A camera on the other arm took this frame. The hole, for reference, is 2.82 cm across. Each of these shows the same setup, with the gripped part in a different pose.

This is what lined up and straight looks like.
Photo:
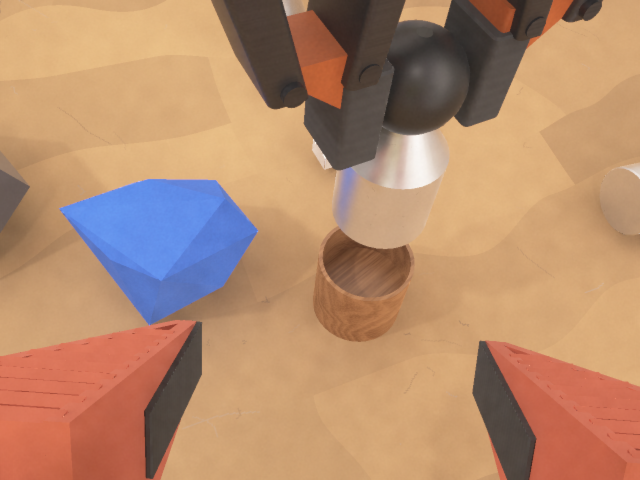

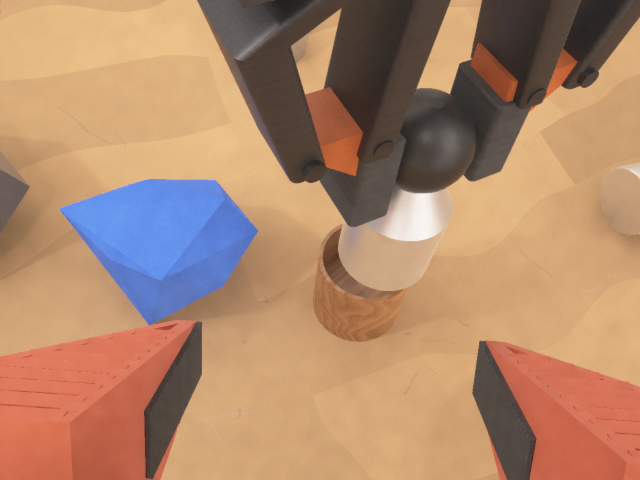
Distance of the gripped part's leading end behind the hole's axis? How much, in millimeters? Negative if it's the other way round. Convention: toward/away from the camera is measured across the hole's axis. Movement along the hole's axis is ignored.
-3.9
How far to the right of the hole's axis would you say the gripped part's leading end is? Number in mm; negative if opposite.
+4.2
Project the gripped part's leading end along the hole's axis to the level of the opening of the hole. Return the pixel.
(377, 272)
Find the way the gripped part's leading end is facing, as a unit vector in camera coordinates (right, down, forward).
[-0.11, 0.56, 0.82]
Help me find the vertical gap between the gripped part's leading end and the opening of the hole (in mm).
11.5

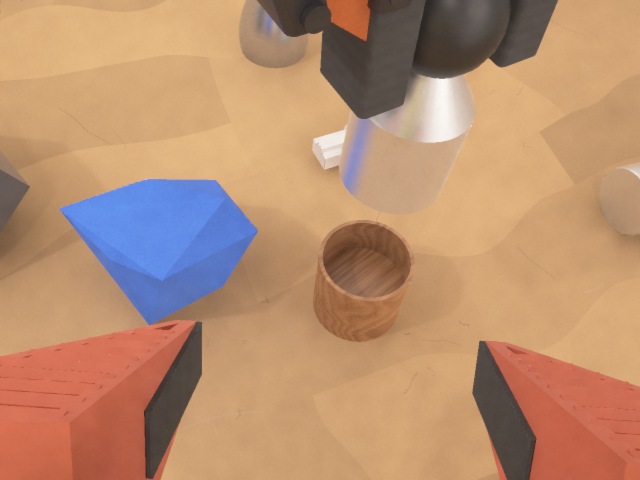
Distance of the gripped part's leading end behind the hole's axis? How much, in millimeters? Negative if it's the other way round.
-2.0
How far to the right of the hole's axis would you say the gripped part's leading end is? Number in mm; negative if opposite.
+0.5
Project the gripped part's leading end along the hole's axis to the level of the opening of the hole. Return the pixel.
(367, 264)
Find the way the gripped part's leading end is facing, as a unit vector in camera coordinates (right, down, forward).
[-0.12, 0.56, 0.82]
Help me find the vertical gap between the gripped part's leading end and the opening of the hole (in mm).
43.7
